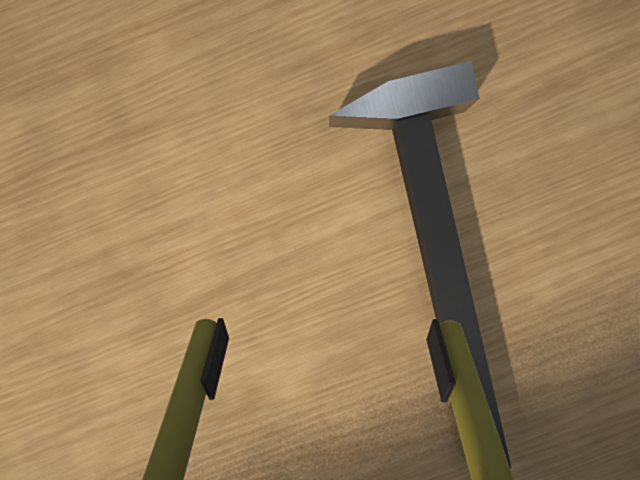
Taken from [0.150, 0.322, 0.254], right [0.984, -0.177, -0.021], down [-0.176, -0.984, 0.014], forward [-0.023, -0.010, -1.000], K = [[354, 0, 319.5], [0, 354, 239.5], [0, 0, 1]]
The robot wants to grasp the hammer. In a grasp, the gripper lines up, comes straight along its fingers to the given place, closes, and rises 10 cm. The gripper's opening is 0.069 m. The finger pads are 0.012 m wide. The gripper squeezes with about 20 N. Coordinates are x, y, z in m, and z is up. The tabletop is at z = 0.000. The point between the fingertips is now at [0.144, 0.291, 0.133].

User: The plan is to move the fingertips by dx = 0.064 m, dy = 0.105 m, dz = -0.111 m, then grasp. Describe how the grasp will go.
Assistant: A finger hits the hammer on the way in.

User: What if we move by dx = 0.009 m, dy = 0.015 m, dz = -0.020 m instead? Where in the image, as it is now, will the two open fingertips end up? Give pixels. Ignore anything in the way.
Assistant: [255, 272] and [429, 273]

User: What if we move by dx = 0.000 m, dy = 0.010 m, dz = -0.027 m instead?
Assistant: [241, 287] and [406, 288]
